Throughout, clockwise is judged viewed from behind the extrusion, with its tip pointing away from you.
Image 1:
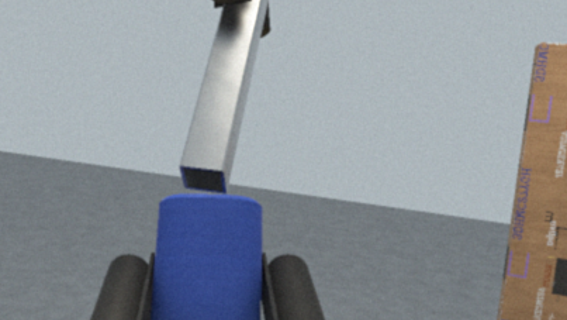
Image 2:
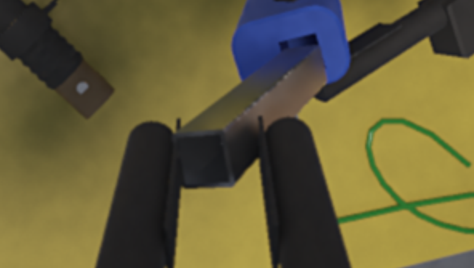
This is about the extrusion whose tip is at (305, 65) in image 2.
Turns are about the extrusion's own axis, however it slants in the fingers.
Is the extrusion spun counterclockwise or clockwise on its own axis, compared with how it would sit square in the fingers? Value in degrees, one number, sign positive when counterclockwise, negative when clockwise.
11
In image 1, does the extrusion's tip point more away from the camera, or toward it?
toward
